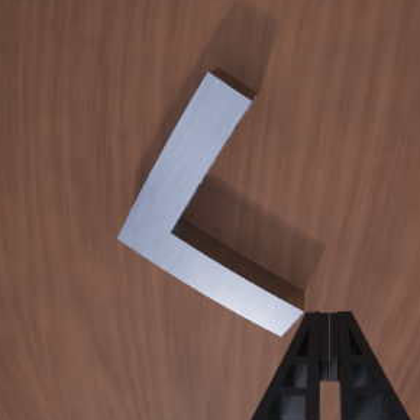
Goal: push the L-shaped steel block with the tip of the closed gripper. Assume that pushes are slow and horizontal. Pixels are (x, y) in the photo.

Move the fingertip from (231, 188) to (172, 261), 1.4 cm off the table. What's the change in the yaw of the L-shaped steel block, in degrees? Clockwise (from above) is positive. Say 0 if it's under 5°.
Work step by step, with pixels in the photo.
In the photo, it goes mostly down.
The center of mass is at (203, 221).
The push's line passes through the center of mass.
Pushing down, through the center of mass, slides it with almost no turn.
Answer: 0
